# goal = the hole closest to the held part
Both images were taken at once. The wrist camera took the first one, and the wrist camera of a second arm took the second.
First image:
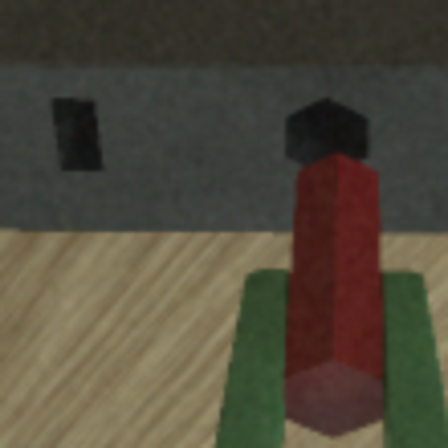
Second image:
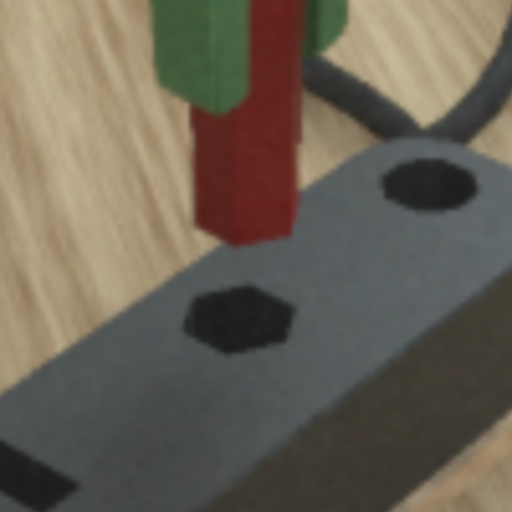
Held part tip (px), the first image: [337, 190]
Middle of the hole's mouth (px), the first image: [326, 137]
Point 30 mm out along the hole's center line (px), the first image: [324, 258]
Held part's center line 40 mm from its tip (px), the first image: [333, 387]
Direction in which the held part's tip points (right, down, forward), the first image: [0.02, -0.60, 0.80]
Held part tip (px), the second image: [245, 215]
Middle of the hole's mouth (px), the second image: [239, 319]
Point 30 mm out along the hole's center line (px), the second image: [237, 115]
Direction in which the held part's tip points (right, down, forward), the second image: [-0.07, 0.77, 0.63]
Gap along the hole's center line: 14.6 mm
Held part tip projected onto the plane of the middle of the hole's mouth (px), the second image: [246, 311]
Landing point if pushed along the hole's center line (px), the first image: [337, 135]
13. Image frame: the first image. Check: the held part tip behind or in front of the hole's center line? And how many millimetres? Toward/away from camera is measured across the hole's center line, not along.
In front, 0.4 mm
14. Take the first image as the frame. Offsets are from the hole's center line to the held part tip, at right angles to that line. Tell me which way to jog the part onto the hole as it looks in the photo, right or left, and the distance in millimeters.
Left, 1.8 millimeters
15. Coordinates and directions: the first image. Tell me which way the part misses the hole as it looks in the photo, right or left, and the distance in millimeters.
Right, 1.8 millimeters
